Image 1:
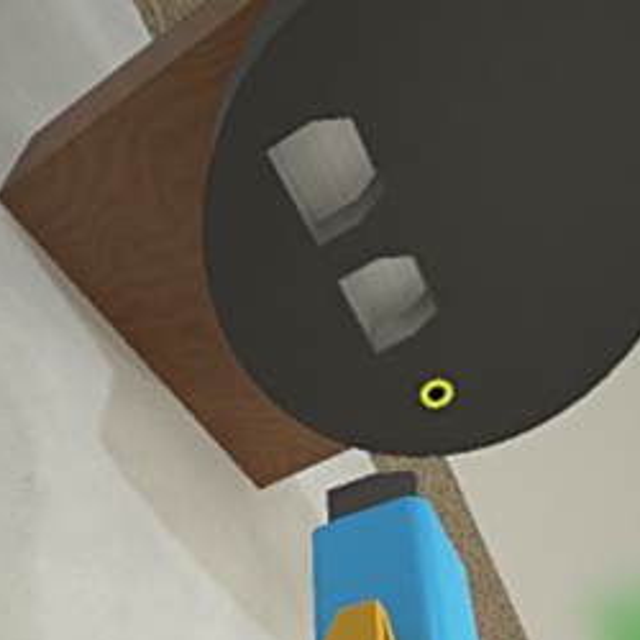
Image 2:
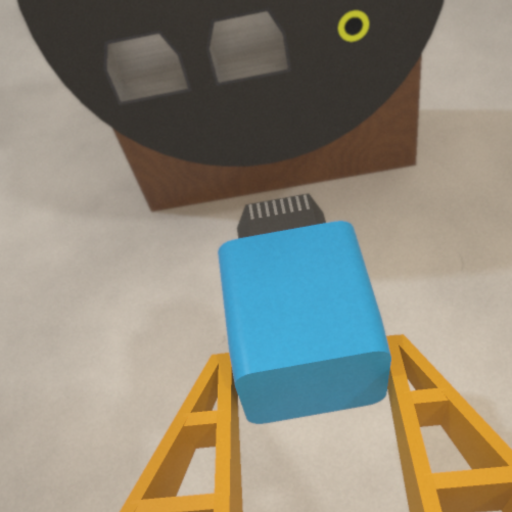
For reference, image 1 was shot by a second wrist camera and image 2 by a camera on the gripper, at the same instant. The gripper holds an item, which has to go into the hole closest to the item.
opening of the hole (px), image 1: [390, 301]
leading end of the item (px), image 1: [386, 506]
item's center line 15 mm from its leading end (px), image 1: [395, 584]
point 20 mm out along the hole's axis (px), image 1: [400, 361]
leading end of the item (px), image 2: [280, 224]
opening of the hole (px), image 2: [247, 47]
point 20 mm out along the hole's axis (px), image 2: [251, 98]
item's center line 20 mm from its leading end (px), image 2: [298, 312]
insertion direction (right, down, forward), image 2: [-0.07, -0.80, 0.59]
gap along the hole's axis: 51 mm
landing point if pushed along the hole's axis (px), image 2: [263, 71]
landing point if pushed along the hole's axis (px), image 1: [366, 327]

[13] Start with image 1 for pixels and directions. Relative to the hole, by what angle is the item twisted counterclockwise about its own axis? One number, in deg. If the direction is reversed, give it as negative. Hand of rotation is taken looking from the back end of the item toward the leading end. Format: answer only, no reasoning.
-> -3

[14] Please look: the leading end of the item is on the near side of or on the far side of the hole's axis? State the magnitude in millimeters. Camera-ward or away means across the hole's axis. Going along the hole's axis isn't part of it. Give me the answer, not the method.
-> far side, 5 mm

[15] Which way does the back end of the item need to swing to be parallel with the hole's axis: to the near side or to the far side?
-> near side
